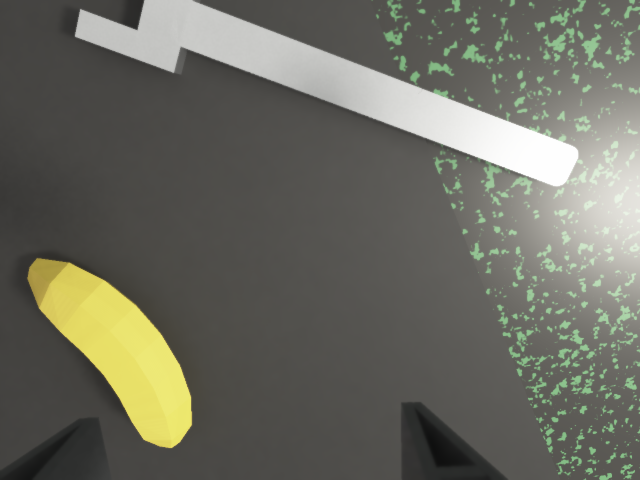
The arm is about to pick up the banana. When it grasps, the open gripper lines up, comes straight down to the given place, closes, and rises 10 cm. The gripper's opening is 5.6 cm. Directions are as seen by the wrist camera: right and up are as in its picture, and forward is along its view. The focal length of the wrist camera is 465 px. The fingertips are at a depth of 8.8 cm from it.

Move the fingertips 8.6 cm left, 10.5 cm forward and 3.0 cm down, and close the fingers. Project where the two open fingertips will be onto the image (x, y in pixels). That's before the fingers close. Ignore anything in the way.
[15, 409] and [149, 402]

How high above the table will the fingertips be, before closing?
1.3 cm

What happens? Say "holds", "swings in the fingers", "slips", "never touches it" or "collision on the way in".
collision on the way in

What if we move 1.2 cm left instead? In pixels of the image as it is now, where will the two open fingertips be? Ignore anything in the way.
[41, 455] and [335, 441]

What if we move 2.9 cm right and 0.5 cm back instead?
[255, 468] and [570, 454]

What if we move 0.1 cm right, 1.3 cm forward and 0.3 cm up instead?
[138, 412] and [396, 400]
